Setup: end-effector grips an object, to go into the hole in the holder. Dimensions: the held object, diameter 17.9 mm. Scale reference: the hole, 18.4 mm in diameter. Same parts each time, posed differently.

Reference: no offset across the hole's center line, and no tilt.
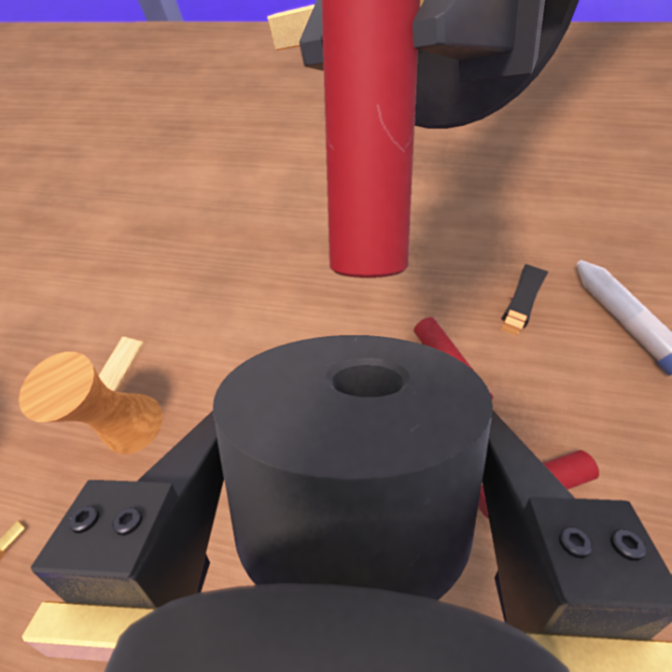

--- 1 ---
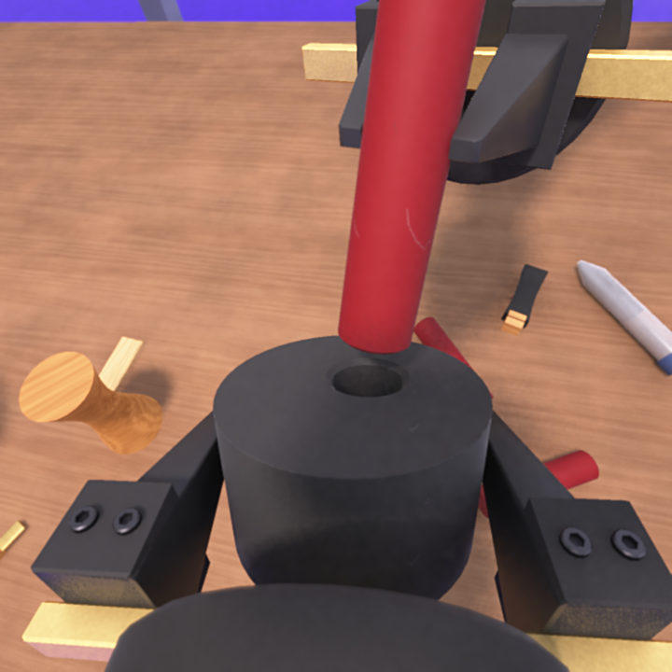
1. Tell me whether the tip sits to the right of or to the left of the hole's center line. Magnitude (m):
0.001 m right
